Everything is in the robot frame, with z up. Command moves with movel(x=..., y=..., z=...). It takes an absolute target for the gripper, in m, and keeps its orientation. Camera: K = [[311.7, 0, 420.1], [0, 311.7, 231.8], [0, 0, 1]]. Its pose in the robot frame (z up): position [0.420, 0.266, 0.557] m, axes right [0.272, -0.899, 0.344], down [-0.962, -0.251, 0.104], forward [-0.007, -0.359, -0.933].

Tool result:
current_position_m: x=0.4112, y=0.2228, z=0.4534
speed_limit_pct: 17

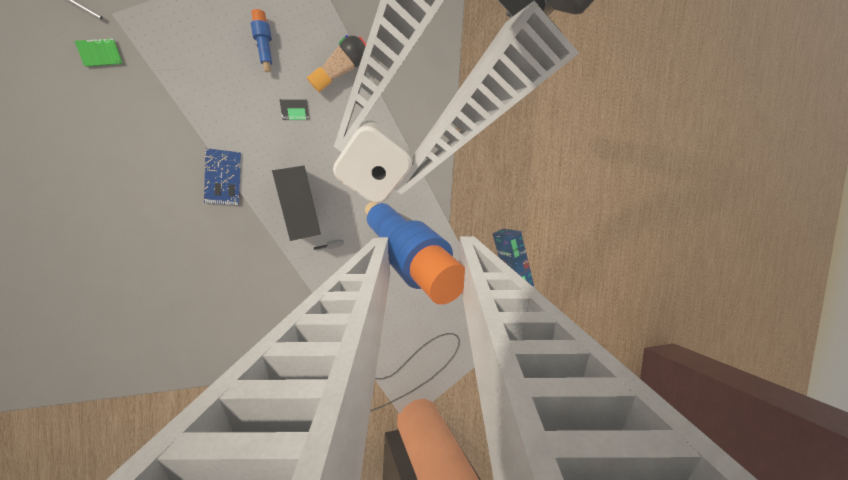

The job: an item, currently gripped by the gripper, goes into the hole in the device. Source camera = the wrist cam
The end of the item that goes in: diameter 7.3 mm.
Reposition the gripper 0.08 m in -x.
movel(x=0.3312, y=0.2228, z=0.4534)
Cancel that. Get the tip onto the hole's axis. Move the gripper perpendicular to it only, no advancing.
movel(x=0.4140, y=0.2250, z=0.4545)
